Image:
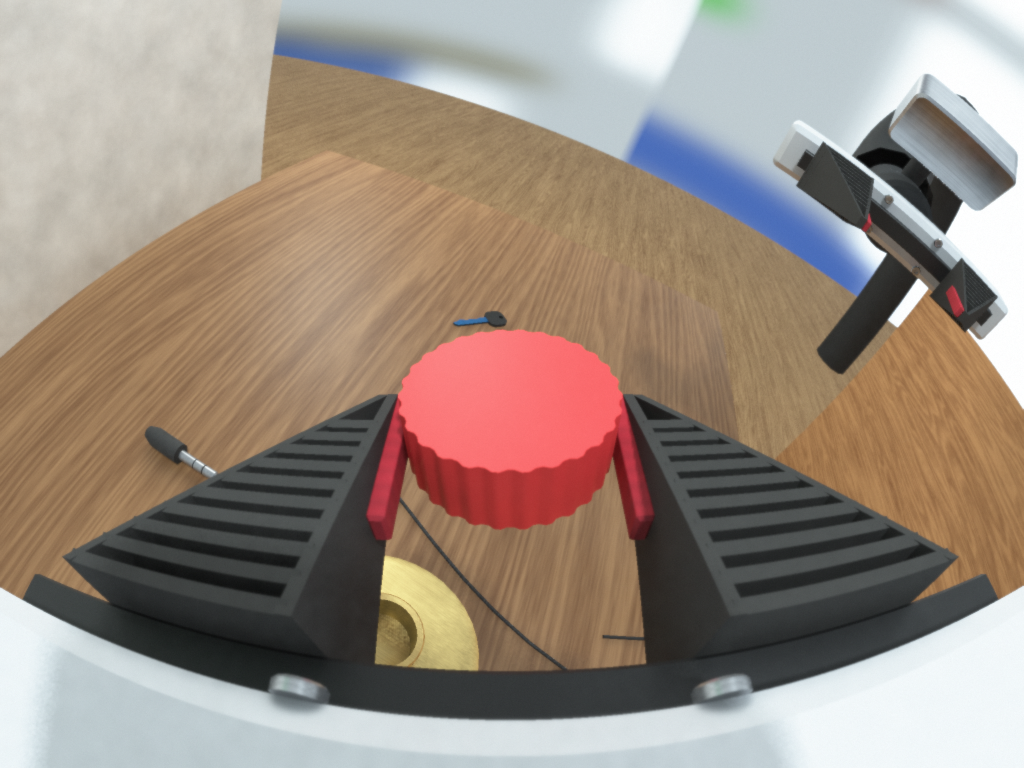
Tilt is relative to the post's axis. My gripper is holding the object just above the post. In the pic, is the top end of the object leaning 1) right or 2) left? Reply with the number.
2
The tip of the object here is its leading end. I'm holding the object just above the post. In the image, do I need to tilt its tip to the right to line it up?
No
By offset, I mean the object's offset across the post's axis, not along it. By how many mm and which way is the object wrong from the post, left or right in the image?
8 mm right
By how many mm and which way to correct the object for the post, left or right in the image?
8 mm left
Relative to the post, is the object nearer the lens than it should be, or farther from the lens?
Farther
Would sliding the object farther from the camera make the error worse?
Yes
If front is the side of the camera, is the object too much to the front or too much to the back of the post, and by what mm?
Too much to the back, 12 mm.
